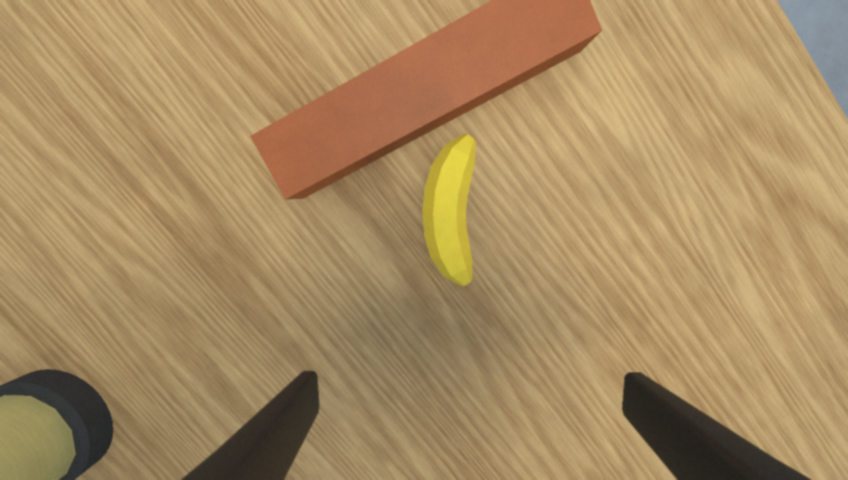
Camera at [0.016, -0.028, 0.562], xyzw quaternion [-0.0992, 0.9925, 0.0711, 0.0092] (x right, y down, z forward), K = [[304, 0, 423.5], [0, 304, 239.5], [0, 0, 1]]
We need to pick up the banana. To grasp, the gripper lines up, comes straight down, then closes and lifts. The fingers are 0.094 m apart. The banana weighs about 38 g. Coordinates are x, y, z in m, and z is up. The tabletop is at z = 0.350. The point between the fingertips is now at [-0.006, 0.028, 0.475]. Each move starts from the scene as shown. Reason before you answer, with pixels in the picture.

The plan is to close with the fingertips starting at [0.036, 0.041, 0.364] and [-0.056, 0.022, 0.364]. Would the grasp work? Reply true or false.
Open fingertips: [385, 293] and [525, 292]
Their height above the table: 0.014 m
Way in: clear.
Between the pads: nothing. They close 0.001 m to the side of it.
Answer: false

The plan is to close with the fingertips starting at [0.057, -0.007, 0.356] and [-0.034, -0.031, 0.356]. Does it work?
Open fingertips: [368, 216] and [507, 208]
Their height above the table: 0.006 m
Way in: clear.
The fingers overlap it by 0.018 m from their tips.
Width at the pads: 0.028 m
Once gripped, the pads press on it head-on.
Weight: about 38 g
Center of mass: [449, 212], 0.004 m horizontally from the middle of where it's gripped
The pads can hold that.
Answer: Yes
